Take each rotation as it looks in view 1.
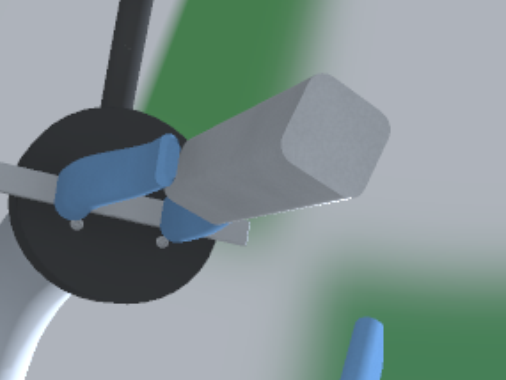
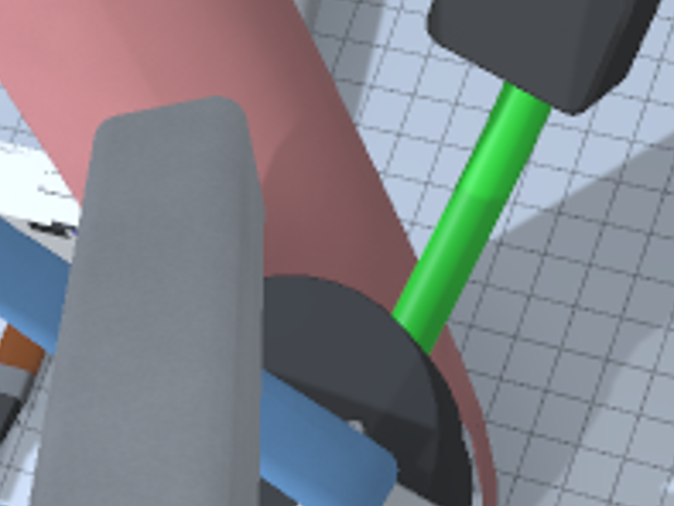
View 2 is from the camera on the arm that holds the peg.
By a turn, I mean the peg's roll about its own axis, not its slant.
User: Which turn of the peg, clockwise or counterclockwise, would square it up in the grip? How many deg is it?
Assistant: Counterclockwise, 17.1 degrees

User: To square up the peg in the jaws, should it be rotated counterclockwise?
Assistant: Yes
